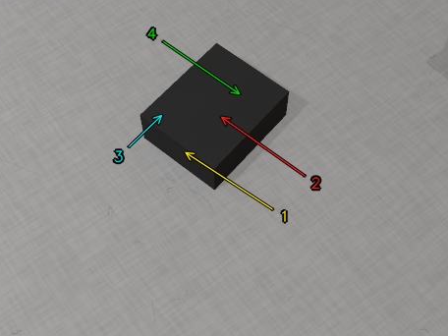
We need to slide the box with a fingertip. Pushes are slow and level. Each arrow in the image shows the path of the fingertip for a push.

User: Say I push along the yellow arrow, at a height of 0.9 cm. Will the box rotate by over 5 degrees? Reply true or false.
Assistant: true

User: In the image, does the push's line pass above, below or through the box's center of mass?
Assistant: Below it

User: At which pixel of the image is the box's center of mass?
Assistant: (215, 115)

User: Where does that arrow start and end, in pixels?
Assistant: From (272, 209) to (185, 152)
